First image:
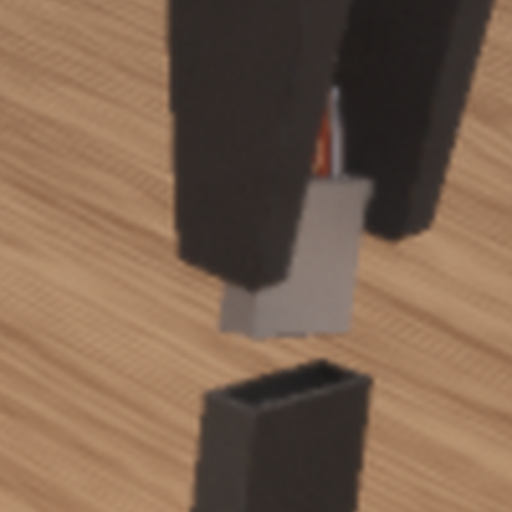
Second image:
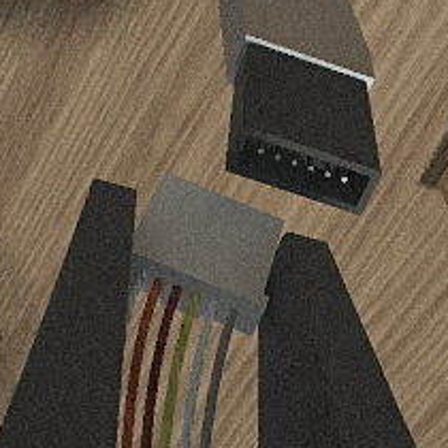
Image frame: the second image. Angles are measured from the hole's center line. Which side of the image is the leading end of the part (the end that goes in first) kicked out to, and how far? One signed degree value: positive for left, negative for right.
-10°
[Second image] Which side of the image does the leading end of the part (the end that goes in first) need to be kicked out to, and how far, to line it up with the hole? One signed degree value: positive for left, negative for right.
10°
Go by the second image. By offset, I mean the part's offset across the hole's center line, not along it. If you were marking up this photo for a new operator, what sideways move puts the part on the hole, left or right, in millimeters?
Right, 11.4 mm
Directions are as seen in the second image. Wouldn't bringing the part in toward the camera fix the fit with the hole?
Yes
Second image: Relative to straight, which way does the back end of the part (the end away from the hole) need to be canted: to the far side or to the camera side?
Camera side
